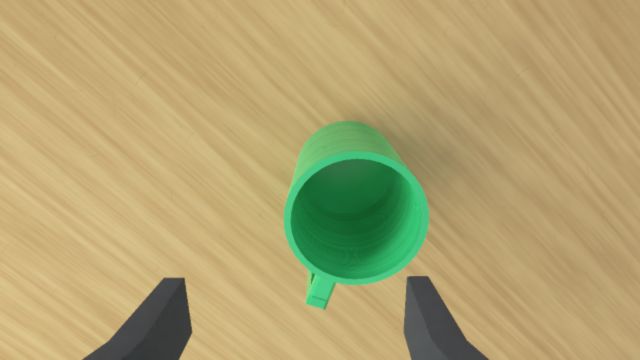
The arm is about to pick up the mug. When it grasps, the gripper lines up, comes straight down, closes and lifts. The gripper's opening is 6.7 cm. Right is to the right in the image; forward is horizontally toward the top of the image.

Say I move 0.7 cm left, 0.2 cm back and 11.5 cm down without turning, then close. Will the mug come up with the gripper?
Yes
